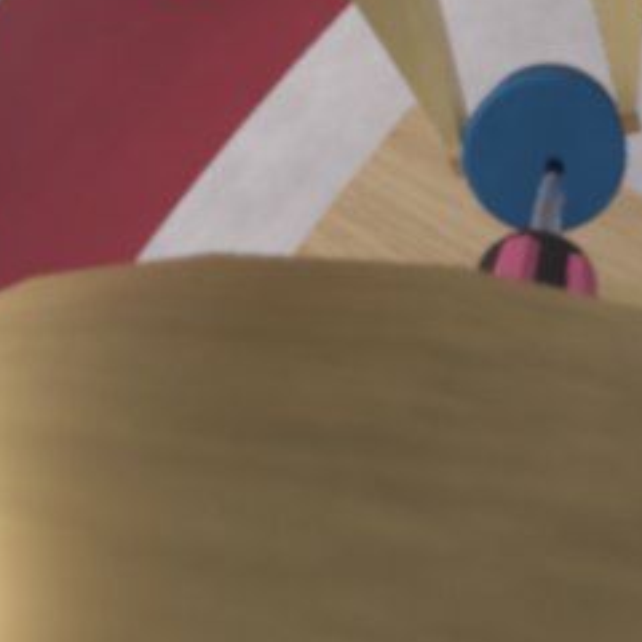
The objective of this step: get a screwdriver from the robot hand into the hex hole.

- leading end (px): (553, 182)
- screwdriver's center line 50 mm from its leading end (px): (543, 241)

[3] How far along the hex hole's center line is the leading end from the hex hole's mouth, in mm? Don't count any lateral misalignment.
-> Unclear from nearly end-on: about 7 to 29 mm. A side view would help.
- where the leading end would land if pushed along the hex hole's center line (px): (555, 172)

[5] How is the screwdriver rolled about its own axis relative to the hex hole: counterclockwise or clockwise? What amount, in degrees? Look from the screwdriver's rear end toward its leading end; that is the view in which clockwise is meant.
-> Can't tell exactly from this view: somewhere between 37.0 deg clockwise and 7.0 deg clockwise. I'd look again from closer, or from another side.

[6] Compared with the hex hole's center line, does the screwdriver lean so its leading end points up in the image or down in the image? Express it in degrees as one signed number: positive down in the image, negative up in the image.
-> 0.0

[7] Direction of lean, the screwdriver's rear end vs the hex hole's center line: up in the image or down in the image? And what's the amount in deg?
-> 0.0 deg

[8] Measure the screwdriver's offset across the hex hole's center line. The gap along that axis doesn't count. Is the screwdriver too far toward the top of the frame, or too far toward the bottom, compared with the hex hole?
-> Too far toward the bottom

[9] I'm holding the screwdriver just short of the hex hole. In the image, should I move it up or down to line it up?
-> up
